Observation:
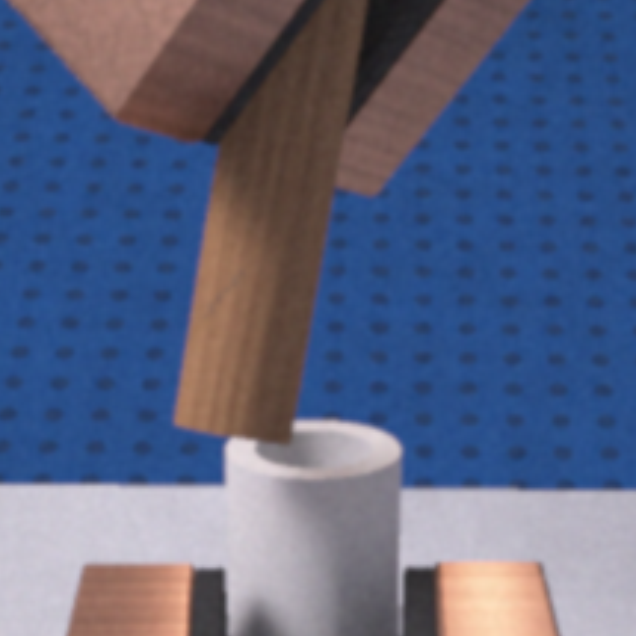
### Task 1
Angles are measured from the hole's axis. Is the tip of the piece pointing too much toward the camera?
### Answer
Yes

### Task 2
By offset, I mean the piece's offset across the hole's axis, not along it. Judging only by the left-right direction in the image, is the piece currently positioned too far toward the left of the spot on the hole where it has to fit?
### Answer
Yes

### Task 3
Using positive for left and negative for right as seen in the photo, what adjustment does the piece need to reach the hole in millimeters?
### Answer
-4.5 mm

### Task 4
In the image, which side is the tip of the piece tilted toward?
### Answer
Left

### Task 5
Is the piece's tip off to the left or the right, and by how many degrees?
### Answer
The left, 11°

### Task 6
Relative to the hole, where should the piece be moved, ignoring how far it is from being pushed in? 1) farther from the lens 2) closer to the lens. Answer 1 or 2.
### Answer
1

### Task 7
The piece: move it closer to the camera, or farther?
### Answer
Farther

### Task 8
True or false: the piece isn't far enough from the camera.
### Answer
True
